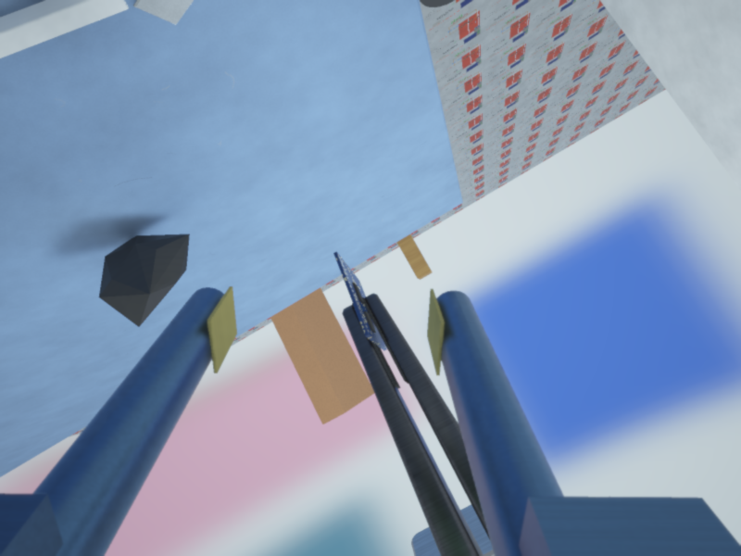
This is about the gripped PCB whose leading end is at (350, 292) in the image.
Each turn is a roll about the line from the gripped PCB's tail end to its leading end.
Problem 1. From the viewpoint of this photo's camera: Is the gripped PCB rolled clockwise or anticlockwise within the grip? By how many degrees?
clockwise, 6°
